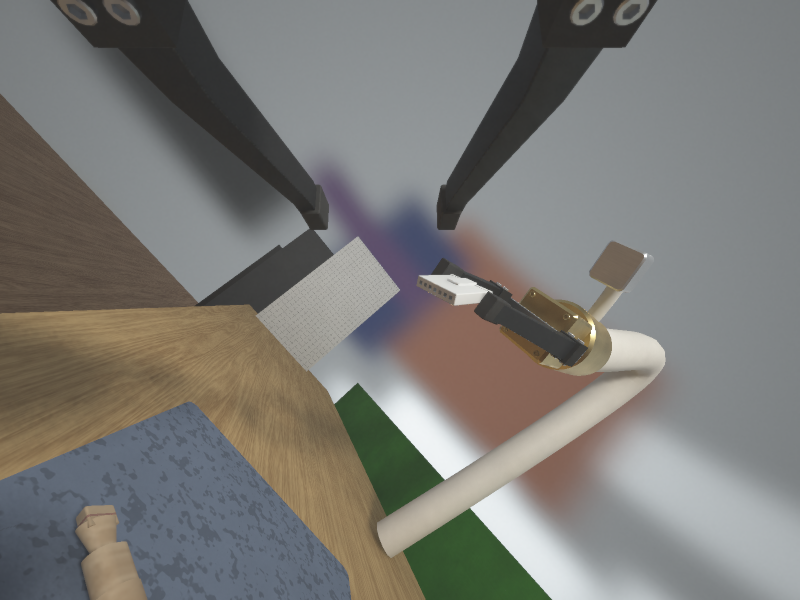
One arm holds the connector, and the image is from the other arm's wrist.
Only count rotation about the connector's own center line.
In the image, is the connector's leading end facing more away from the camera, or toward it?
Toward
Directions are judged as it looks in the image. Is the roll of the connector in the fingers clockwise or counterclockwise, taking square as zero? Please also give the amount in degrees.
11° counterclockwise
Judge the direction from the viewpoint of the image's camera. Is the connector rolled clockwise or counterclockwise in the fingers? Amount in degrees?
11° counterclockwise
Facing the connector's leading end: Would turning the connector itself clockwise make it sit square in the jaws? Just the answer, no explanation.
Yes
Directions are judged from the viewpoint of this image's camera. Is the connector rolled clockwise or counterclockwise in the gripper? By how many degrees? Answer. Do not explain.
11° counterclockwise
